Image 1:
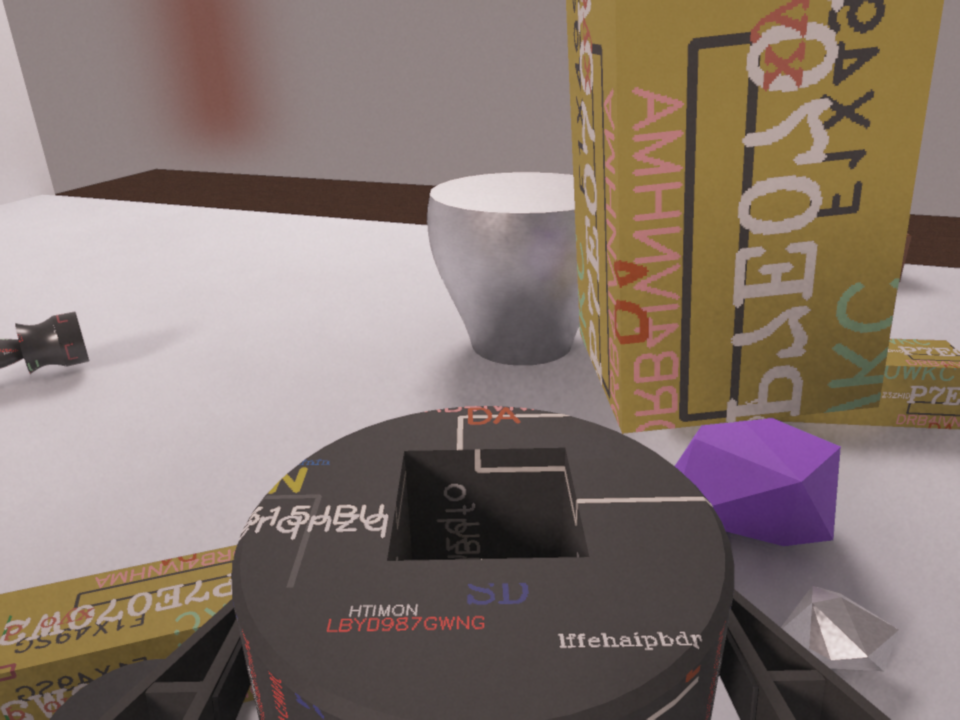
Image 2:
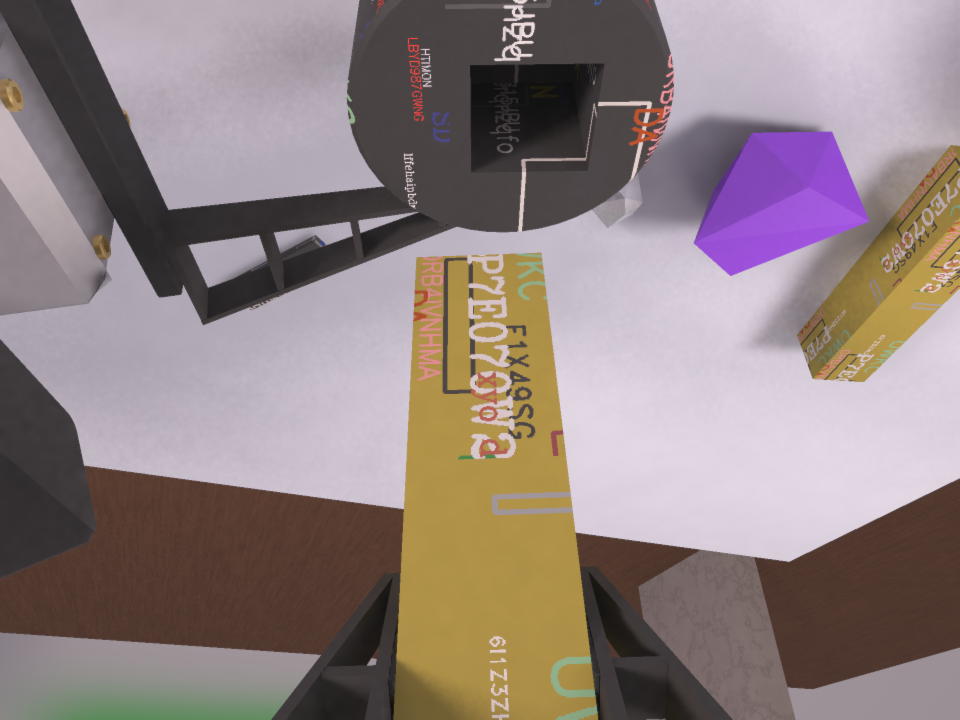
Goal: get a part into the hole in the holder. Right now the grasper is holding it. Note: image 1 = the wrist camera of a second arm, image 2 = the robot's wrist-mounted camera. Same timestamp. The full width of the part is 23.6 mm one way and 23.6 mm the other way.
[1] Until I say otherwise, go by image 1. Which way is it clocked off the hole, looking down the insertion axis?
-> Counterclockwise
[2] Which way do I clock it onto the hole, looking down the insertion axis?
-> Clockwise
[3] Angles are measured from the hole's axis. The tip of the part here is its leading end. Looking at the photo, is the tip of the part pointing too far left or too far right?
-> It's pointing too far right.
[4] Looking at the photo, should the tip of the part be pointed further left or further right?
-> It should be pointed further left.
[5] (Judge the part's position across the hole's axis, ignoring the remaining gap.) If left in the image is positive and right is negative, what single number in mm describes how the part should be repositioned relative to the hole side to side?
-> +25.3 mm
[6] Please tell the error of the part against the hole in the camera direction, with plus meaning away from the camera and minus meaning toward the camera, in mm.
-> -6.6 mm
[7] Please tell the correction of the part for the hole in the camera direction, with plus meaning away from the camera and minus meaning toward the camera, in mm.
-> +6.6 mm
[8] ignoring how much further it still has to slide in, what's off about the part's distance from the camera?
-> it's too close
